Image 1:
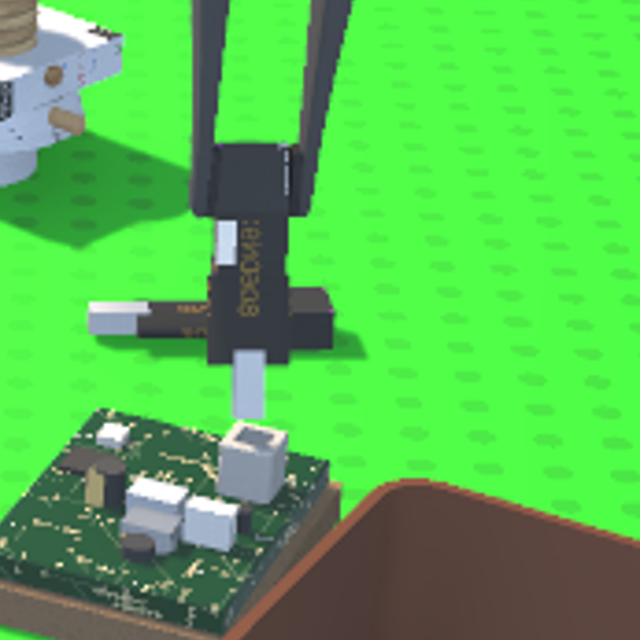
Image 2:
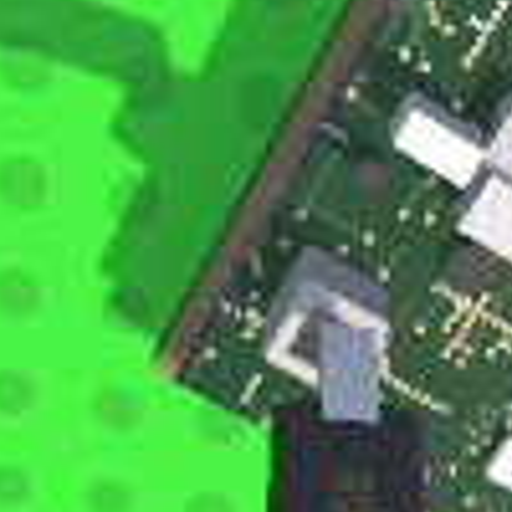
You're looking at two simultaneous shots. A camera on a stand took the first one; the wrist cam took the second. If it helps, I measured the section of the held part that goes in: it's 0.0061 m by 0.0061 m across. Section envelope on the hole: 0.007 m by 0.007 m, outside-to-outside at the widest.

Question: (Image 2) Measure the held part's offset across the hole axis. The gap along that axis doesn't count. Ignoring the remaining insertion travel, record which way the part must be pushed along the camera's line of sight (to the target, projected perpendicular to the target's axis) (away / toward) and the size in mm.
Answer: Away, 2.4 mm
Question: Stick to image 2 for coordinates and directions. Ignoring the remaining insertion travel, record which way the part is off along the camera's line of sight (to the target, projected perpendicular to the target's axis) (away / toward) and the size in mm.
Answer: Toward, 2.4 mm
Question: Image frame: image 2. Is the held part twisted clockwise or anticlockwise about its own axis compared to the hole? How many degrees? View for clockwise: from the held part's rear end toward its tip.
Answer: 24 degrees anticlockwise
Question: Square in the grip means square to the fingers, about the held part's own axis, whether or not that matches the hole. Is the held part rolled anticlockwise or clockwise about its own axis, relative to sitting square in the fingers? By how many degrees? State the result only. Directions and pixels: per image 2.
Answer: 7 degrees clockwise
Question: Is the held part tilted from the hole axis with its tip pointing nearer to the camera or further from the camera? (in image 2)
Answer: Nearer
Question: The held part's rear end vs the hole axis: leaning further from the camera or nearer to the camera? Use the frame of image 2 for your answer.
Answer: Further
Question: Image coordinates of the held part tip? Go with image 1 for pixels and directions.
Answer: [247, 417]
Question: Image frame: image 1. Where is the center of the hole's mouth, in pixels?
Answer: [254, 437]
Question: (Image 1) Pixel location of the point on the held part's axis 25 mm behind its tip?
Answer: [248, 297]
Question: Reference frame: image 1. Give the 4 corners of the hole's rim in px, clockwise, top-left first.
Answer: [244, 426], [276, 433], [265, 448], [233, 440]
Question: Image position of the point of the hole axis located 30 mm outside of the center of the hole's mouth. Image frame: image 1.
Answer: [266, 309]
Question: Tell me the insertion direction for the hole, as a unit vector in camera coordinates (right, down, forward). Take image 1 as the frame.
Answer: [0.00, 0.89, 0.46]
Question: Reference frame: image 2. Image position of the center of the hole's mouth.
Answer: [325, 342]
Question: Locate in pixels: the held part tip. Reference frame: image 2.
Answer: [347, 343]
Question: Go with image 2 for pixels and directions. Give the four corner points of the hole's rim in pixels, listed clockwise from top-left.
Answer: [314, 303], [365, 332], [335, 379], [285, 352]
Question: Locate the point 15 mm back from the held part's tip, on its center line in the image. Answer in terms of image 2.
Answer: [346, 444]
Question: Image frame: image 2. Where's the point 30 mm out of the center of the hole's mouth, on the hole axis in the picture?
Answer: [327, 459]
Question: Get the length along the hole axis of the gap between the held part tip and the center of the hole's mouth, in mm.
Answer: 6.1
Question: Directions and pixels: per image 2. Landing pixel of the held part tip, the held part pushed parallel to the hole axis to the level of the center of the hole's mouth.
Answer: [346, 322]
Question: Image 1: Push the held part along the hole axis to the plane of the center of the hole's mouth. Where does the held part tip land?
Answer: [245, 443]
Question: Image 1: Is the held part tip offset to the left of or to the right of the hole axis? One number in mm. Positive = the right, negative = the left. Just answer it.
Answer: -1.9
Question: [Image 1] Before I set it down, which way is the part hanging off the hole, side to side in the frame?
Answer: Left
